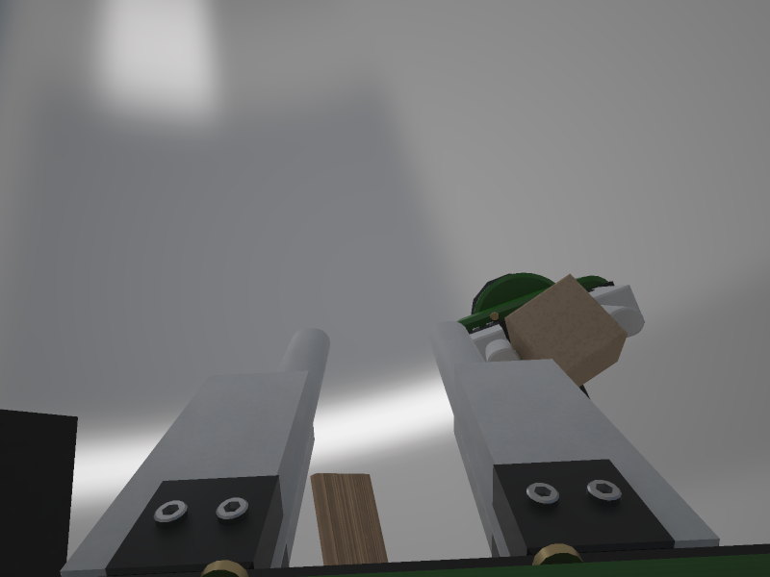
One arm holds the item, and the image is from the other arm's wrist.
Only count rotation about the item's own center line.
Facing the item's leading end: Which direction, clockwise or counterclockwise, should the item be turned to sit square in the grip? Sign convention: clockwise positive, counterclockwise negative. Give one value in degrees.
15.9
